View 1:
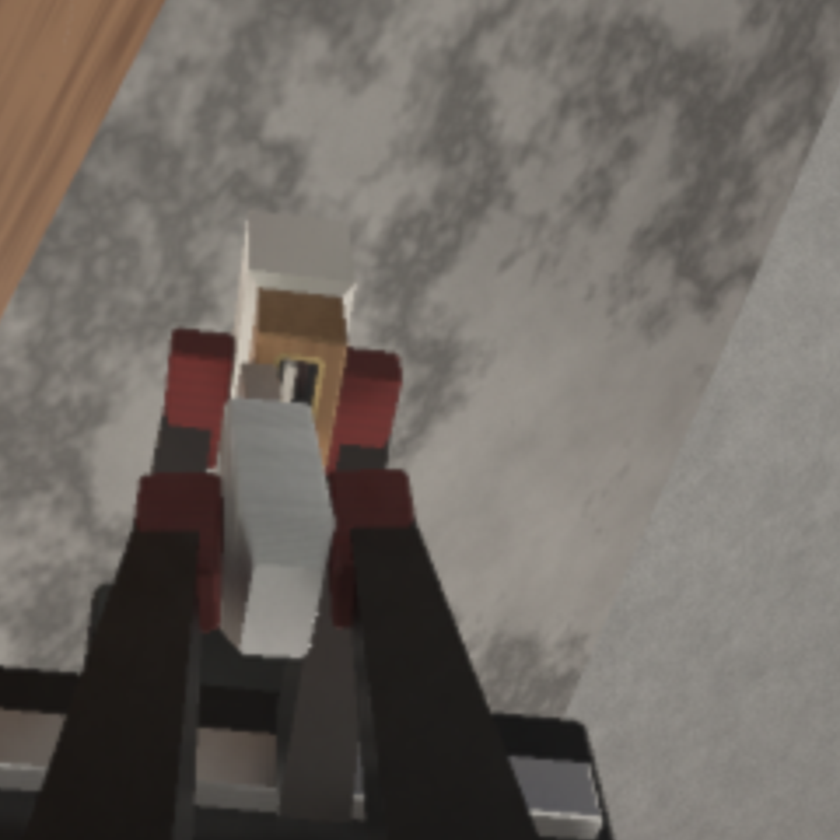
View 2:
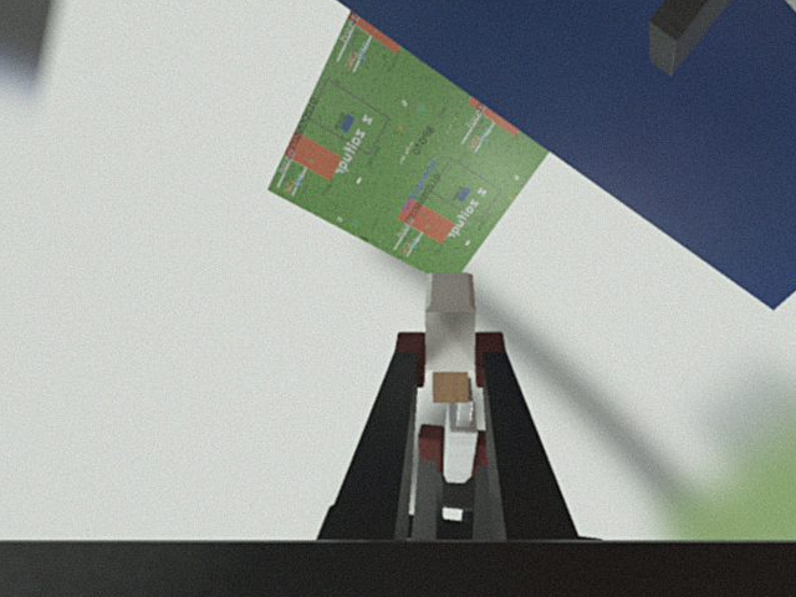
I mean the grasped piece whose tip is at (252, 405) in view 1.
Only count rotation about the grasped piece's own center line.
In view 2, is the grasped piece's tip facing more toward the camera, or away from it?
Toward
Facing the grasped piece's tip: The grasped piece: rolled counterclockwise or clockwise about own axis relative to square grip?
Counterclockwise
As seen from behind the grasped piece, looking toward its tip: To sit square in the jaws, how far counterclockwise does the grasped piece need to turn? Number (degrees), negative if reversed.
+9
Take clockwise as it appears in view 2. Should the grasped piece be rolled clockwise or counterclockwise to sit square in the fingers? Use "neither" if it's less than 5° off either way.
Clockwise
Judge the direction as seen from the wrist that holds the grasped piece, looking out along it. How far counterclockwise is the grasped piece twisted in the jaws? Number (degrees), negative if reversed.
-9
